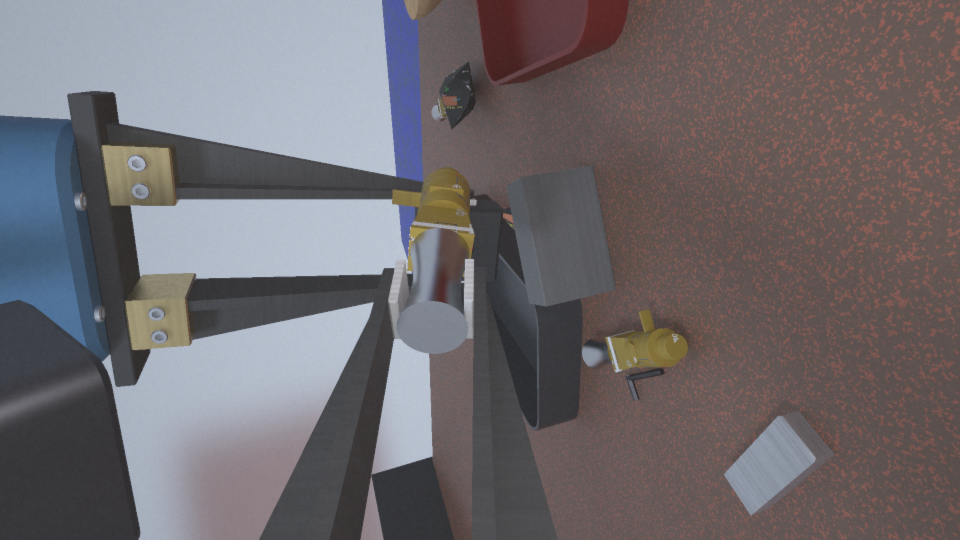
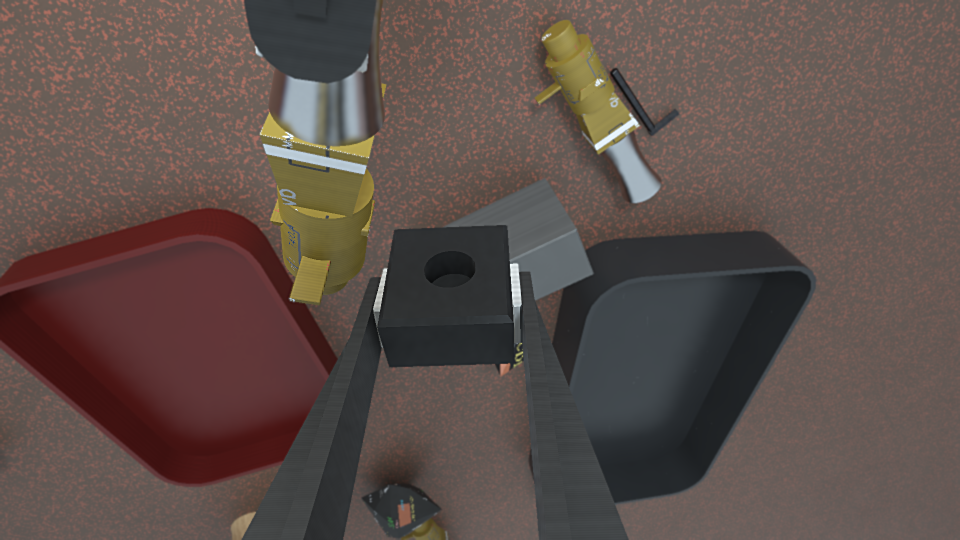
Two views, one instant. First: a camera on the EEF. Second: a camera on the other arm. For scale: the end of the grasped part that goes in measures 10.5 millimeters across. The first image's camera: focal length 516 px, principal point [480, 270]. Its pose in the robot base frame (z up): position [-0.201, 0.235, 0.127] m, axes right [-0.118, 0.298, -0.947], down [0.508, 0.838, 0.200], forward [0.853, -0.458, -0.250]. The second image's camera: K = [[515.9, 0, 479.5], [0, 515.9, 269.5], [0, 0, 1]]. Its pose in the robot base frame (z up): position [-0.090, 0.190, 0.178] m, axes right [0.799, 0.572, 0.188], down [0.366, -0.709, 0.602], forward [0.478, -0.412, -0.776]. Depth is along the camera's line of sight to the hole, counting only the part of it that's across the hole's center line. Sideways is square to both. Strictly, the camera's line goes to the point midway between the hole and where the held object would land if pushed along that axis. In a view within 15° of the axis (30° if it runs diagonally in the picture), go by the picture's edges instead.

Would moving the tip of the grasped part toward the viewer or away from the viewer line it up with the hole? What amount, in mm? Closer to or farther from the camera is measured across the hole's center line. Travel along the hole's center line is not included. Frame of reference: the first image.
Away, 25.5 mm
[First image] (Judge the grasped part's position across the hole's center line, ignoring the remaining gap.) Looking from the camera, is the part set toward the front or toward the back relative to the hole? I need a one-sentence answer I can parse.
It is set toward the front.
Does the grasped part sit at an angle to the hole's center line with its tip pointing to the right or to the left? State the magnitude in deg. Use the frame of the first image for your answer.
Right, 17°
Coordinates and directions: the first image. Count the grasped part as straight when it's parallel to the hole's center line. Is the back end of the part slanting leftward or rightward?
It slants leftward.
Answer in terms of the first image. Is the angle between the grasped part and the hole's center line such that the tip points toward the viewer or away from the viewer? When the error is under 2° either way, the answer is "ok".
Toward
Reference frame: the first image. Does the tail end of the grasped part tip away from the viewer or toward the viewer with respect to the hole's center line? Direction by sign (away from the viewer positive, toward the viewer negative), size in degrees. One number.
9
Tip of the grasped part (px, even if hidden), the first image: [447, 180]
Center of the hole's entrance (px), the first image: [459, 247]
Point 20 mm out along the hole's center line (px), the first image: [468, 265]
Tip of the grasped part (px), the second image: [324, 275]
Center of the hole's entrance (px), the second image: [449, 268]
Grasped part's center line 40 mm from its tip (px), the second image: [327, 128]
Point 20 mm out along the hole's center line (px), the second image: [441, 198]
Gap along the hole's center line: 6.6 mm
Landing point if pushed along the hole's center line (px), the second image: [332, 295]
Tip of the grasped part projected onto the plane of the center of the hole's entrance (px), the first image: [444, 177]
